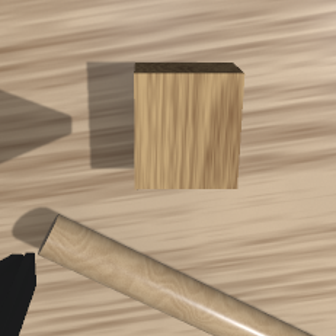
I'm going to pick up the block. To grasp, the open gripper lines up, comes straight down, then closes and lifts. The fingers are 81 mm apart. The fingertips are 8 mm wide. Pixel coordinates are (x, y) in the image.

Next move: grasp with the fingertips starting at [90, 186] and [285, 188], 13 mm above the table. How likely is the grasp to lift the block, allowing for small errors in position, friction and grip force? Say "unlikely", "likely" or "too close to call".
too close to call
